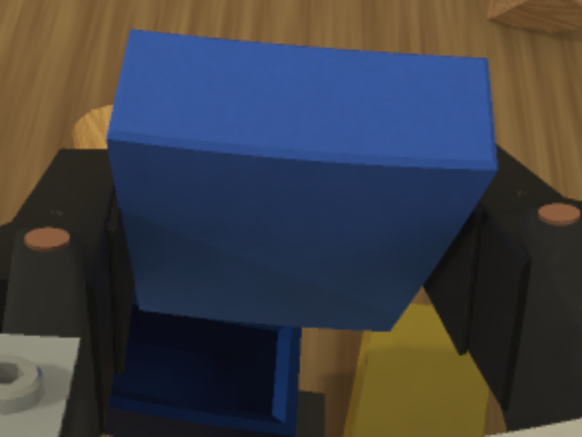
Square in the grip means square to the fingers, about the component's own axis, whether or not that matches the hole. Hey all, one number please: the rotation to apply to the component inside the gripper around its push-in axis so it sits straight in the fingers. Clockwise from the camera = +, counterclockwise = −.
-8°
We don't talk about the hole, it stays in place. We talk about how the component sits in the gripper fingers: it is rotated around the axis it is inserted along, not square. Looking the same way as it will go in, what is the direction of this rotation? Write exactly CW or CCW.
CW
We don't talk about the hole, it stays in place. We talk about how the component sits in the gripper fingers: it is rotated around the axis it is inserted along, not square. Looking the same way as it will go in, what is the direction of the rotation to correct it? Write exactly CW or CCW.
CCW
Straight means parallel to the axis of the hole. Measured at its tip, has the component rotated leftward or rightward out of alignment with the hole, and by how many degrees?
Rightward, 16°
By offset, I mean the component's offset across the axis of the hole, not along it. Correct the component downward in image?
Yes
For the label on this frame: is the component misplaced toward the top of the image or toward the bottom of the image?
Top
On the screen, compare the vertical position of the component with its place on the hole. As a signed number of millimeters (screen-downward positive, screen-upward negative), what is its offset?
-1.9 mm
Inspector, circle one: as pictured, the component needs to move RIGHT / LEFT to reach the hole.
Left
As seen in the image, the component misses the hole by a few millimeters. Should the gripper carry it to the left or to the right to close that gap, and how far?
To the left, 6.9 mm
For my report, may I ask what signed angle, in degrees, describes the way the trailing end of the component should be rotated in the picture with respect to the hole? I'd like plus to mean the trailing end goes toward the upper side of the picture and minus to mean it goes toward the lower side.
+2°
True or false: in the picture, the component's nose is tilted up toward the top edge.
True
